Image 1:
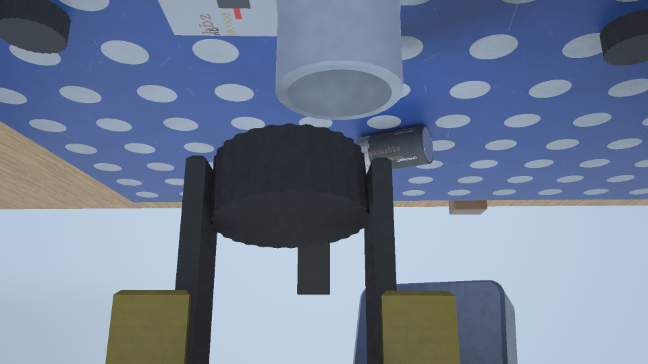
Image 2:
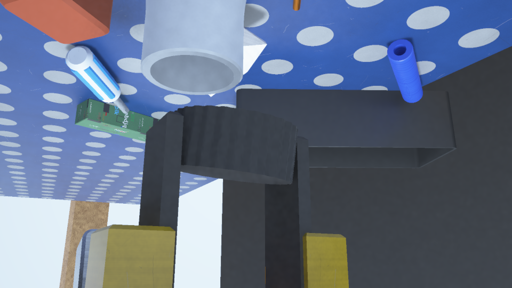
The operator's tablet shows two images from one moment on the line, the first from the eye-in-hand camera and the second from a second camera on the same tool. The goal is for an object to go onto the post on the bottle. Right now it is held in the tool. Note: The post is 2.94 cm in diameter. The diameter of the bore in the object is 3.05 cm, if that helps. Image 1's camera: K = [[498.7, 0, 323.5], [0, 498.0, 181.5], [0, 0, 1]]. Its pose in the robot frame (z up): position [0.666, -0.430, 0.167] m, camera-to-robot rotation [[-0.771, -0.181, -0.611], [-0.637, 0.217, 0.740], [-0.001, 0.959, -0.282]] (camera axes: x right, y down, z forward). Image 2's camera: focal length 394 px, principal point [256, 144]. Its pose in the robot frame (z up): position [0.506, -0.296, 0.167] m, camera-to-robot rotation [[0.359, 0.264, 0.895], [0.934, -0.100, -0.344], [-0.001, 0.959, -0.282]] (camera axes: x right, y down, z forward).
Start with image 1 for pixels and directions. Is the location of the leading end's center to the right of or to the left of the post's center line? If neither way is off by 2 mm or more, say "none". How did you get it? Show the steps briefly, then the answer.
Leading end at [289, 163], post at [339, 95]
Gap along the axis ≈ 14.6 mm
Pushed straight on, it lands at [291, 106]
Its miss has a component of 48.0 px left
Scale that way ≈ 4.23 px/mm
Offset = 48.0 / 4.23 = 11.3 mm
Answer: left
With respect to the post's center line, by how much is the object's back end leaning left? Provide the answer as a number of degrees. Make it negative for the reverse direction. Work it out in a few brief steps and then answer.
Leading end at [289, 163]
10 mm back along its center line: [290, 203]
If it were straight, that would be at [289, 205]
The difference has a component of 2.2 px right
At about 4.42 px/mm, that's 2.2 / 4.42 = 0.5 mm
Its back end leans asin(0.5 / 10) = 3° that way, so its leading end points left
Answer: -3
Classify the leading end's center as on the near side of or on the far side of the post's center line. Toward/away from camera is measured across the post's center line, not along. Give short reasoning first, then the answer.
Image 1: leading end at [289, 163], post at [339, 95]
Image 2: leading end at [236, 123], post at [192, 75]
Let g be the gap along the axis, d the offset away from image 1's camera, and s the offset to the right in image 1
s ≈ -11.3 mm
In image 1 it looks 15.6 mm out along the axis: 0.9 g + 0.44 d + 0.02 s = 15.6
In image 2 it looks 12.3 mm out along the axis: 0.9 g - 0.41 d - 0.15 s = 12.3
Solving: g = 14.6 mm, d = 6.1 mm
Answer: far side
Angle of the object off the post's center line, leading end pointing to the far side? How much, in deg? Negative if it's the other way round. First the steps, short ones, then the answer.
If it were straight, the object would be seen about 72° from end-on
It's seen about 62° from end-on
Its back end leans 72 - 62 = 10° to the near side, so its leading end points to the far side
Answer: 10
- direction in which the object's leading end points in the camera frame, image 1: [-0.05, -0.90, 0.43]
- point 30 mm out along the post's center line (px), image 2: [187, 176]
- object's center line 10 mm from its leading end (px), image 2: [231, 158]
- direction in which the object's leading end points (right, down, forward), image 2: [0.13, -0.98, 0.17]
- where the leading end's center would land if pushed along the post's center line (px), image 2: [237, 76]
